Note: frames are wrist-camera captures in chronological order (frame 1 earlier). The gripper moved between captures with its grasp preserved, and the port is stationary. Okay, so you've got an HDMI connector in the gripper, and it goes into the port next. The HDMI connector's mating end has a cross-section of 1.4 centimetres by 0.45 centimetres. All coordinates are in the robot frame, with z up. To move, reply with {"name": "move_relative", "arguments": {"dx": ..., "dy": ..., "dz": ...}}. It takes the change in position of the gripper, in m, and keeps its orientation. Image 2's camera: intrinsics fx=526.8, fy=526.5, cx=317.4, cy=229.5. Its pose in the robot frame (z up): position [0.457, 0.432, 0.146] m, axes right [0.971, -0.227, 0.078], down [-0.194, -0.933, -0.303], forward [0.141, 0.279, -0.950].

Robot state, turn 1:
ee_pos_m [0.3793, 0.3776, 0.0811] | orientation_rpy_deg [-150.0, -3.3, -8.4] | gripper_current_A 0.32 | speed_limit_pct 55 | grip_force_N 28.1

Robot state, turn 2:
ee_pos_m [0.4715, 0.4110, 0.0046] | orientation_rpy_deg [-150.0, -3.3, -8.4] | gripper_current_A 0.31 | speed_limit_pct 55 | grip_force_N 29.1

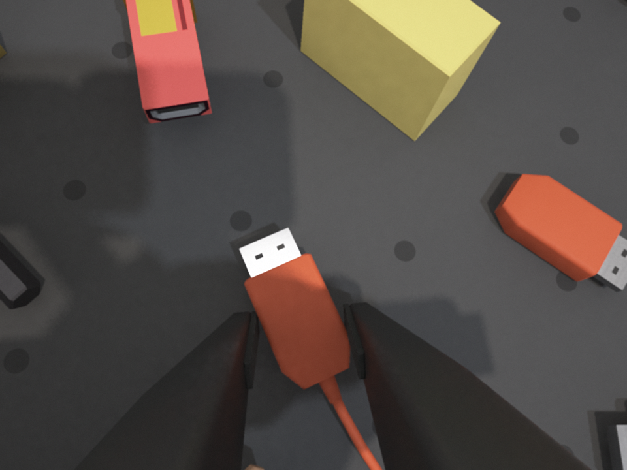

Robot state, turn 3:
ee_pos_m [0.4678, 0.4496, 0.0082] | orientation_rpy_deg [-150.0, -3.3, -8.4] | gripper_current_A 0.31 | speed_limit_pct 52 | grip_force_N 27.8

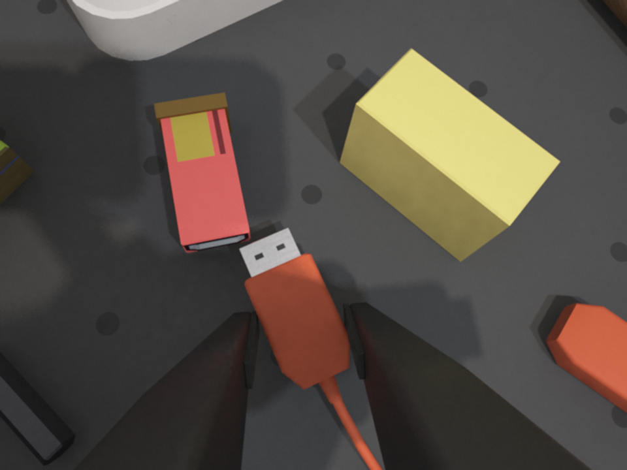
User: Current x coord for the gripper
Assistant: 0.4678 m
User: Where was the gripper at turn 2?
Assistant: [0.4715, 0.4110, 0.0046]
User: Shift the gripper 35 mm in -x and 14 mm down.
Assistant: {"name": "move_relative", "arguments": {"dx": -0.0350, "dy": 0.0000, "dz": -0.0140}}
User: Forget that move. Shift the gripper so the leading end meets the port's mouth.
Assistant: {"name": "move_relative", "arguments": {"dx": -0.0123, "dy": 0.0015, "dz": 0.0002}}
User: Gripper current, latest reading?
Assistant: 0.31 A
